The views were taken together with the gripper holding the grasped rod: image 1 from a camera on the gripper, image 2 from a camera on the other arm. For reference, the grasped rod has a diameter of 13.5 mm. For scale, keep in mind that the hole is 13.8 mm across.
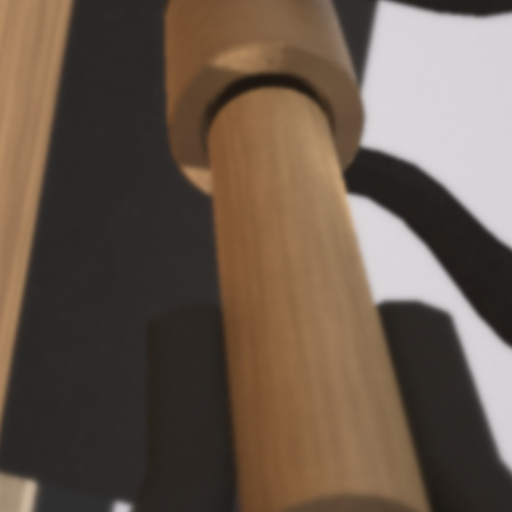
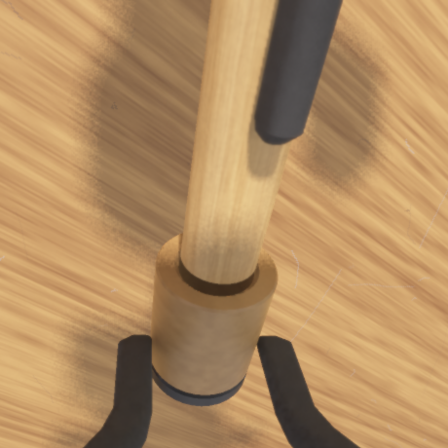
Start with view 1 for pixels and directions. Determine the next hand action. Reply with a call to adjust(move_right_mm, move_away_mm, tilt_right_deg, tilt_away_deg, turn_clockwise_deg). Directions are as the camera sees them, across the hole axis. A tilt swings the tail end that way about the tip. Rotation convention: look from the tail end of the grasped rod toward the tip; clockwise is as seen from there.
adjust(0.0, 0.0, 0, 0, 0)
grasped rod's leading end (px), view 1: (268, 140)
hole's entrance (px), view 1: (267, 130)
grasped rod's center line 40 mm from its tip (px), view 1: (315, 413)
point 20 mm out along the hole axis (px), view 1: (286, 241)
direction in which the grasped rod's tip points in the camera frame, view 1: [-0.03, -0.60, 0.80]
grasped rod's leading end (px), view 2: (218, 257)
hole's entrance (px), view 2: (216, 265)
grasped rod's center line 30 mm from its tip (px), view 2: (253, 84)
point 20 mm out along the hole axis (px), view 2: (236, 166)
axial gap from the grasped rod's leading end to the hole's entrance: 2 mm
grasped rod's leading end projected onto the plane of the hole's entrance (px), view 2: (216, 265)
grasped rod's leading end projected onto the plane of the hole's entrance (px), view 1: (267, 130)
